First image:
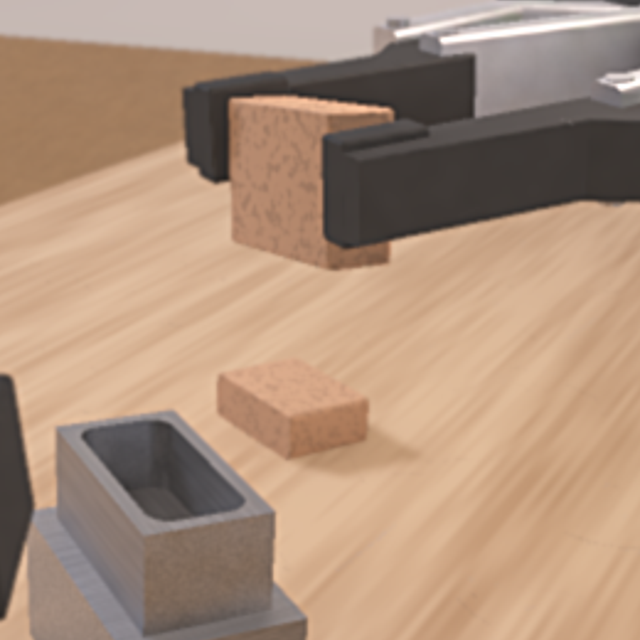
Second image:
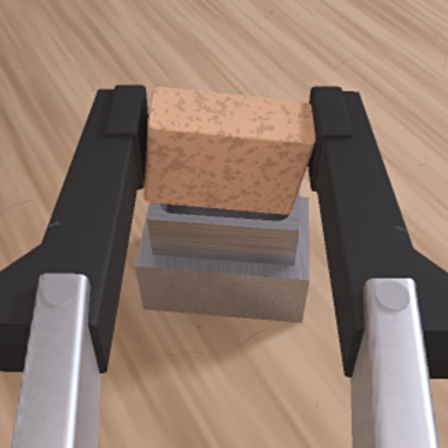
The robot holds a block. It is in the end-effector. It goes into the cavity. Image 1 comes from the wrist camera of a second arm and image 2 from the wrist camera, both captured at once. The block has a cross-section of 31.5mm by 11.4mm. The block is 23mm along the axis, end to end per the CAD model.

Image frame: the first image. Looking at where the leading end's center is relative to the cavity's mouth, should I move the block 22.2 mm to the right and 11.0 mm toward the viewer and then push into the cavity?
No. That move goes the wrong way. Swing the block's back end 3° to the right and 7° toward the viewer, pivoting on its leading end. Turn it 5° clockwise, as seen from its back end. Move the block 22.2 mm to the left and 11.0 mm toward the viewer. Then guide it straight in.
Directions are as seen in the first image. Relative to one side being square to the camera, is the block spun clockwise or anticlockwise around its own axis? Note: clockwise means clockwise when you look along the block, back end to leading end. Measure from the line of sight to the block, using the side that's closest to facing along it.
anticlockwise
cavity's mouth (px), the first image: (159, 466)
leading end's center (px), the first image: (307, 252)
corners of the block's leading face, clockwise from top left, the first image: (228, 240), (287, 234), (394, 264), (330, 271)
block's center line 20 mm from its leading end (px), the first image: (307, 122)
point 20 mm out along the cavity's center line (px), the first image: (161, 349)
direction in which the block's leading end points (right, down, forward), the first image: [0.00, 0.95, 0.31]
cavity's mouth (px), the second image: (225, 194)
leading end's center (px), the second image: (218, 187)
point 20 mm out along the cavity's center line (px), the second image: (225, 145)
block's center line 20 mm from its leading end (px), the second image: (231, 123)
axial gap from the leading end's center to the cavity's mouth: 33.0 mm
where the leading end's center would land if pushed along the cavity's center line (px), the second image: (220, 270)
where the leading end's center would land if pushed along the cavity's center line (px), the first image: (297, 442)
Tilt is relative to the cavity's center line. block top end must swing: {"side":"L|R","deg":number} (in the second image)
{"side":"L","deg":8}
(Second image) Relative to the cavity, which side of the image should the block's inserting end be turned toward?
Right
